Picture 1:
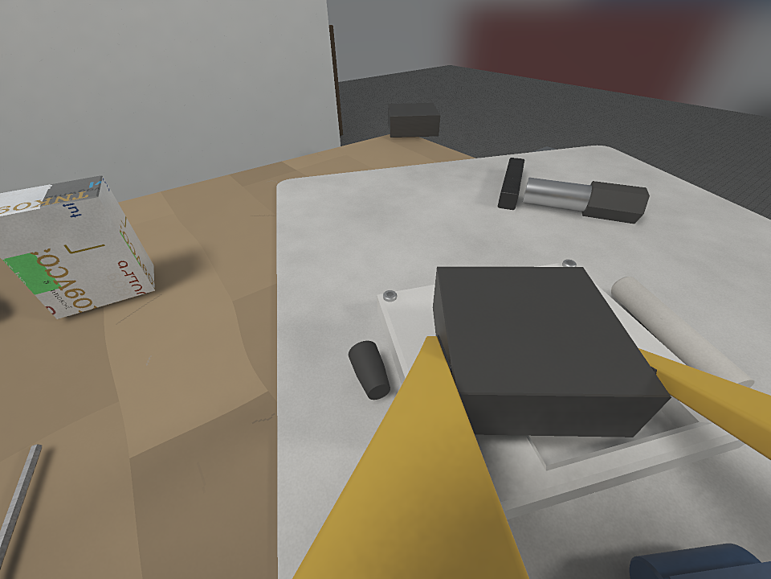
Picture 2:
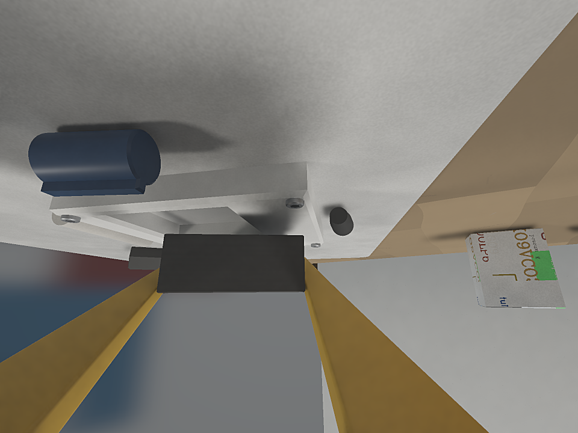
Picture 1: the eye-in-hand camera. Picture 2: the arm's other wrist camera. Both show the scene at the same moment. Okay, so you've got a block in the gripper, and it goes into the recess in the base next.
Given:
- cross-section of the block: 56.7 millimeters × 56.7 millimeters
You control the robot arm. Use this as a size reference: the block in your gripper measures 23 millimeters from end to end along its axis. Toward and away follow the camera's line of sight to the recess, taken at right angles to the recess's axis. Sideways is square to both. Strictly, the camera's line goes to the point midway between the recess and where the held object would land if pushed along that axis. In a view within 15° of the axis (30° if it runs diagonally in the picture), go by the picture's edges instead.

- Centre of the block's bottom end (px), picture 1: [515, 361]
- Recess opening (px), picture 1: [571, 367]
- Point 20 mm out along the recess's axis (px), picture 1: [589, 333]
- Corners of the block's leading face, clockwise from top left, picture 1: [432, 308], [564, 309], [632, 438], [446, 434]
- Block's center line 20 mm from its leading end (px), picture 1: [528, 324]
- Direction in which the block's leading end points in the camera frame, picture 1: [0.02, 0.76, 0.65]
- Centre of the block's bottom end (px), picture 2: [242, 246]
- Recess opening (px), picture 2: [195, 229]
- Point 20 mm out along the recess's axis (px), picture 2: [191, 266]
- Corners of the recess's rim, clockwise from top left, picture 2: [97, 217], [224, 208], [265, 237], [177, 241]
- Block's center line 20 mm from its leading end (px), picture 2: [240, 286]
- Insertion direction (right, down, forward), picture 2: [-0.01, -0.96, 0.28]
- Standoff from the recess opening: 9.9 mm
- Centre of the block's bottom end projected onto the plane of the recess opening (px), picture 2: [242, 227]
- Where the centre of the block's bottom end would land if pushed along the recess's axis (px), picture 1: [509, 377]

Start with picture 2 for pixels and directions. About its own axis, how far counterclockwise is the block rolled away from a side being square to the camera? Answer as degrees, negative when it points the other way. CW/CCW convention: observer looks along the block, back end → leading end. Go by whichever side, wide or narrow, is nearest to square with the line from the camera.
6

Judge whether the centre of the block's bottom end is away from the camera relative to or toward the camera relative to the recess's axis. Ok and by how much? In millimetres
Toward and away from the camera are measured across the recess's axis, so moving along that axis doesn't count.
Toward, 9.9 mm

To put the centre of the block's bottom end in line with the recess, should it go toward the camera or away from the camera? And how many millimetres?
Away, 9.9 mm

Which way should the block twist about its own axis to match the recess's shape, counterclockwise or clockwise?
Counterclockwise

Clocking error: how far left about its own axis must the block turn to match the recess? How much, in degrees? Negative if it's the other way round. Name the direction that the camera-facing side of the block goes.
15

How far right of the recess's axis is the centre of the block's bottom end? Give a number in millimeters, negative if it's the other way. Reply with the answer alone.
24.2

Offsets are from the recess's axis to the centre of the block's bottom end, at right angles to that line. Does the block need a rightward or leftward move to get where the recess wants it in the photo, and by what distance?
Leftward, 24.2 mm

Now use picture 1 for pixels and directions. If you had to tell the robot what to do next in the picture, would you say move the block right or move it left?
I'd say move it right.

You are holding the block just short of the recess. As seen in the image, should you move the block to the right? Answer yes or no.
Yes
